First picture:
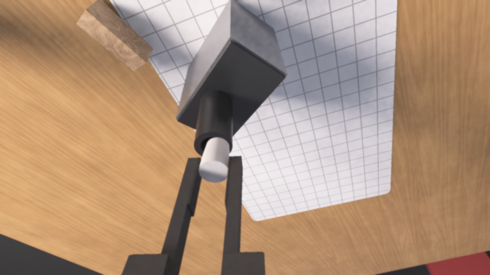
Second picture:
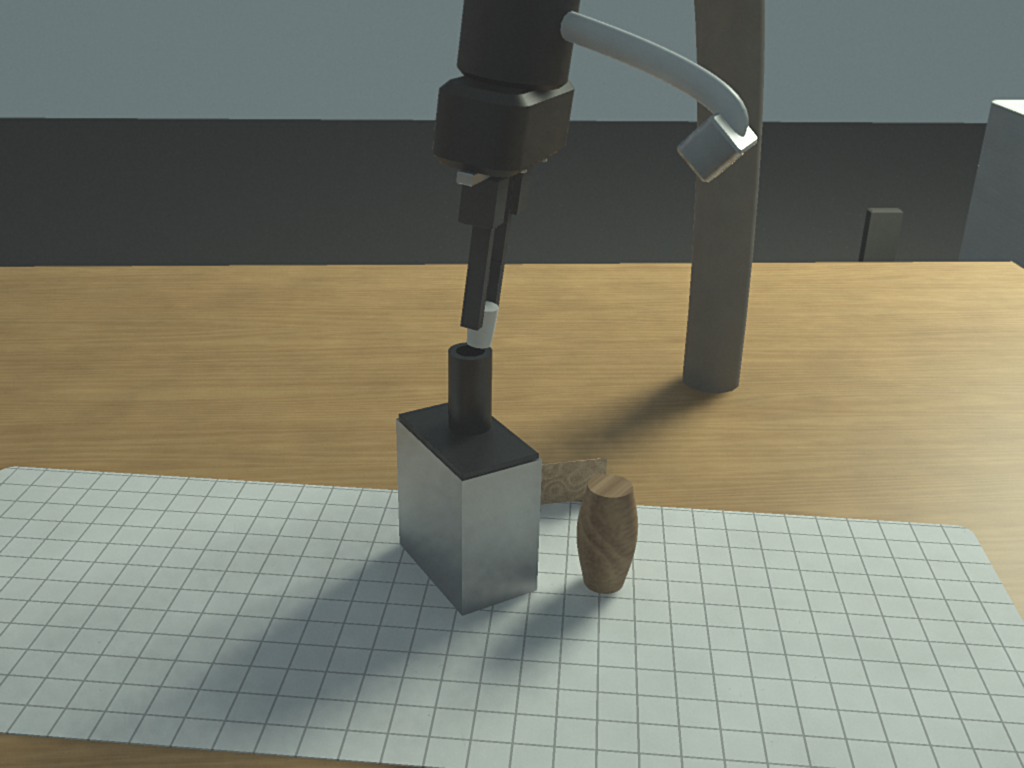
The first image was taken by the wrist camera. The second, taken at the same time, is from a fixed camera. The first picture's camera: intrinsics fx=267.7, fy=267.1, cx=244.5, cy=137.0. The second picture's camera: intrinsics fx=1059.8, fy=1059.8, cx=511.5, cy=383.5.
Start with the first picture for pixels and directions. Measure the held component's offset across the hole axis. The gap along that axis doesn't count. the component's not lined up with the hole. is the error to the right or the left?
to the right
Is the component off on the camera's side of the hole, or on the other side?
the camera's side
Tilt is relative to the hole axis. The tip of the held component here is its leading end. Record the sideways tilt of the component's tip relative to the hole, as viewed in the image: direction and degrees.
Right, 4°
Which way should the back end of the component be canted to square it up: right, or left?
It should be canted right.
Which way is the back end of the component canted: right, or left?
It's canted left.
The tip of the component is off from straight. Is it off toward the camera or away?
away
